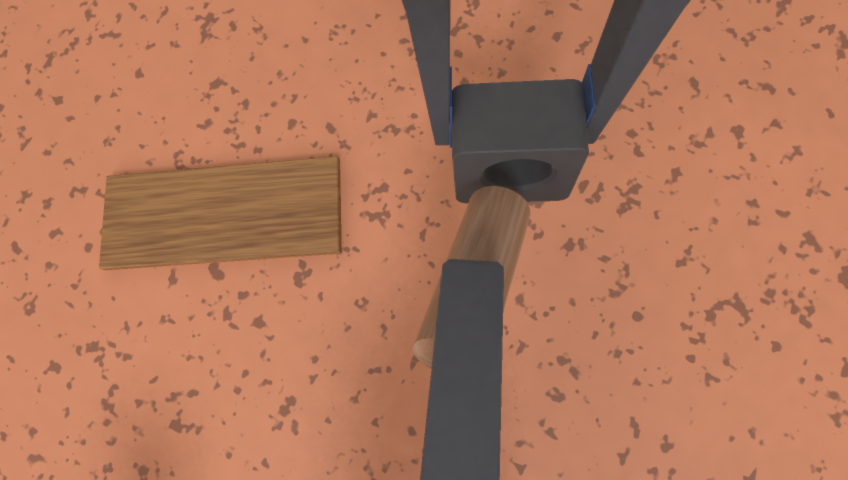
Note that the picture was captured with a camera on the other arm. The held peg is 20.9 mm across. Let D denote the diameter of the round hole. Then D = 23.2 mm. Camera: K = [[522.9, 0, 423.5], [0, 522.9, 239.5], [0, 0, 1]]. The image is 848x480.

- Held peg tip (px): (499, 209)
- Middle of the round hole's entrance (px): (517, 176)
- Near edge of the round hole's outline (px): (517, 161)
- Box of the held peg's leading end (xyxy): [469, 186, 530, 230]
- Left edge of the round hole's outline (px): (483, 178)
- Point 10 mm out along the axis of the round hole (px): (519, 203)
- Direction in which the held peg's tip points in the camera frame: [0.32, -0.74, 0.59]
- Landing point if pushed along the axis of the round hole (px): (498, 177)
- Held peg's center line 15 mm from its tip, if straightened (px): (501, 252)
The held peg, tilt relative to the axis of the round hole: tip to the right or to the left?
Right
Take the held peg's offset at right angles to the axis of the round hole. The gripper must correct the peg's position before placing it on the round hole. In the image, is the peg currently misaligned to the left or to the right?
To the left
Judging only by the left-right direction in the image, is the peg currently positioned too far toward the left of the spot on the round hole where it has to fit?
Yes
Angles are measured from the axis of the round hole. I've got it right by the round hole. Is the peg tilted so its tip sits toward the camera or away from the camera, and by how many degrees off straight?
Tip away from the camera, 24°
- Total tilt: 28°
